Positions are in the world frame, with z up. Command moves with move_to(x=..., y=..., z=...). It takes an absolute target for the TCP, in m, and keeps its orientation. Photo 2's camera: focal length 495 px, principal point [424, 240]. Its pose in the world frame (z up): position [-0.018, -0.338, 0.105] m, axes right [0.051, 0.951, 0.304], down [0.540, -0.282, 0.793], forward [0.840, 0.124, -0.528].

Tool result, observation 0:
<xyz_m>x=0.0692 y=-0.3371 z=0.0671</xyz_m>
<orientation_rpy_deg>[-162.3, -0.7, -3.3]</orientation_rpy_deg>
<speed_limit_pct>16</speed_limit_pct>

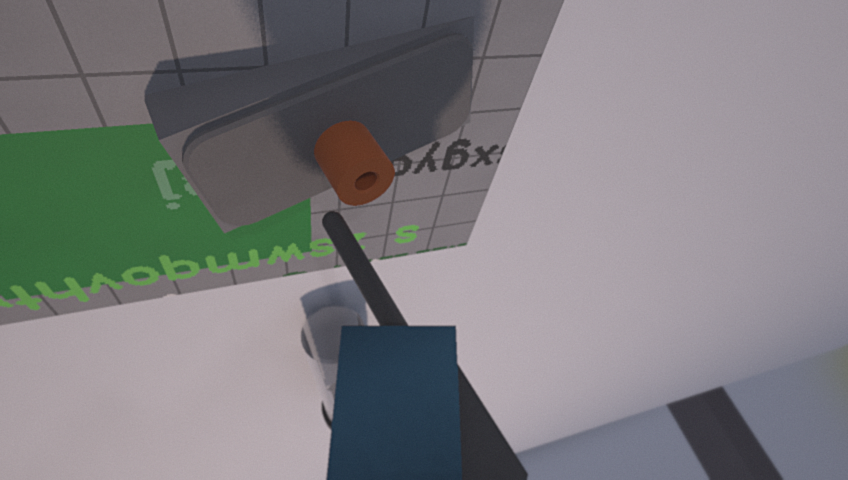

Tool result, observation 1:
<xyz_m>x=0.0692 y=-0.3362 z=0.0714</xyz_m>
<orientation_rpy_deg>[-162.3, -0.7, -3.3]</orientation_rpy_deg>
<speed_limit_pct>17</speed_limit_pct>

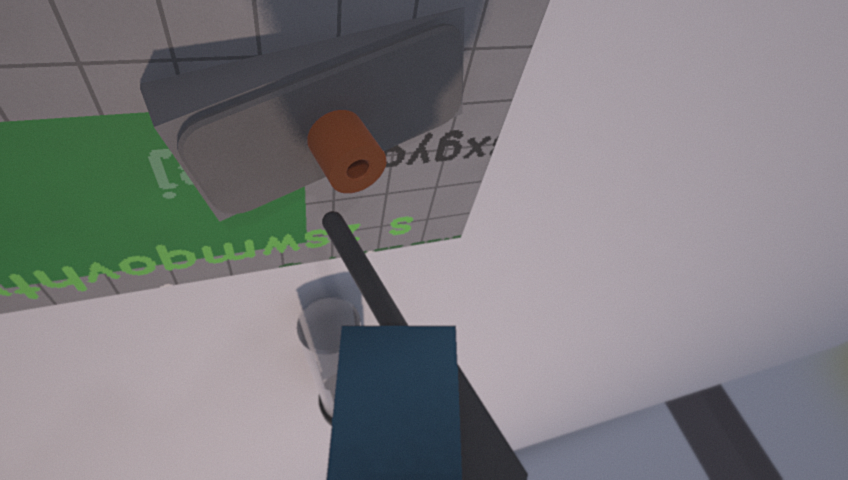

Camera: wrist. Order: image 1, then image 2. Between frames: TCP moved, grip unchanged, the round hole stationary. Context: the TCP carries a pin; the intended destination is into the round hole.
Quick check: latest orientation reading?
[-162.3, -0.7, -3.3]

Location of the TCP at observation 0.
x=0.0692 y=-0.3371 z=0.0671

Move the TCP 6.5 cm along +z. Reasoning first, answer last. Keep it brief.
Now at x=0.0692 y=-0.3362 z=0.0714
Move by x=0.0000 y=0.0000 z=0.0650
x: 0.0692 + 0.0000 = 0.0692
y: -0.3362 + 0.0000 = -0.3362
z: 0.0714 + 0.0650 = 0.1364
Answer: move_to(x=0.0692, y=-0.3362, z=0.1364)
